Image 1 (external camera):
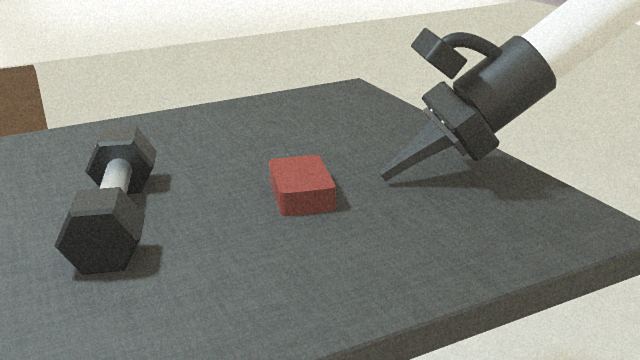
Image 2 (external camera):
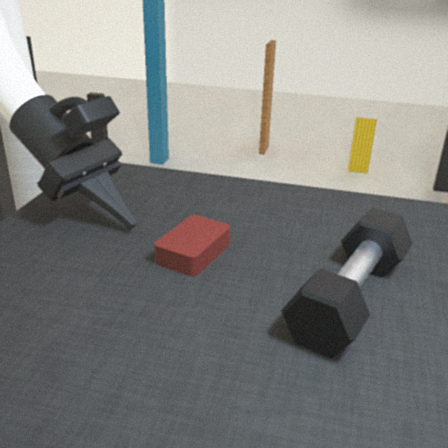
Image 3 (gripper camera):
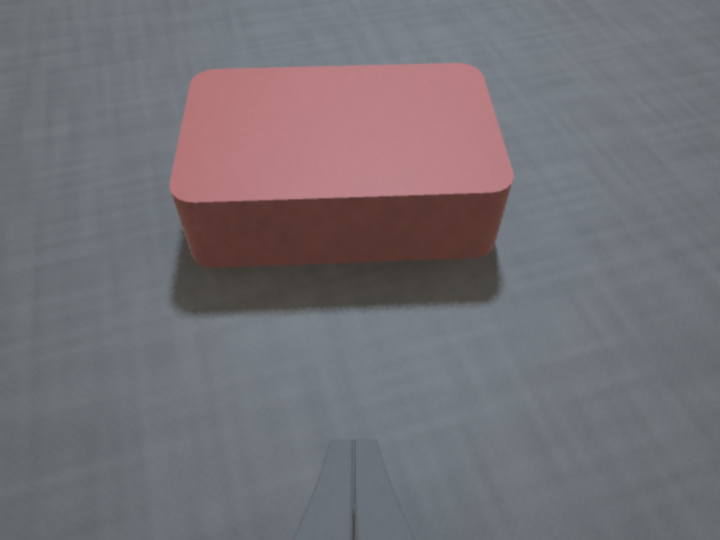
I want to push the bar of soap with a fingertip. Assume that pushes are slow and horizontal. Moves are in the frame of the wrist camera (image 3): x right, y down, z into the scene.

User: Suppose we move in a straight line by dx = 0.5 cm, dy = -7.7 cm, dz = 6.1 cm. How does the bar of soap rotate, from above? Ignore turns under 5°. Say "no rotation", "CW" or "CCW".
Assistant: CCW
